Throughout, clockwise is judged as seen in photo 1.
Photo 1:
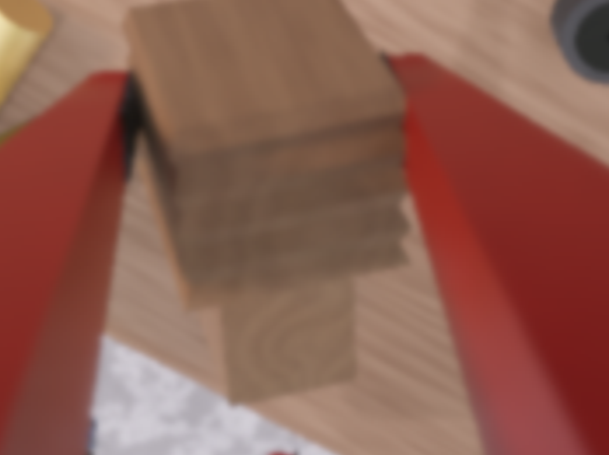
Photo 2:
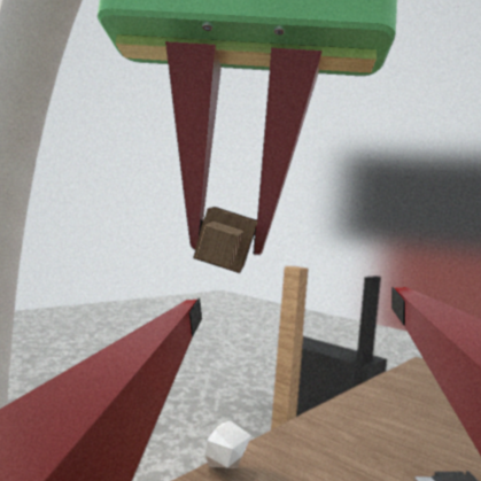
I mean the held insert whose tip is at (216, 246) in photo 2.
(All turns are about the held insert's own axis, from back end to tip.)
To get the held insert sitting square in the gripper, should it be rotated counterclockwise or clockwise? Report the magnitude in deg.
13° clockwise
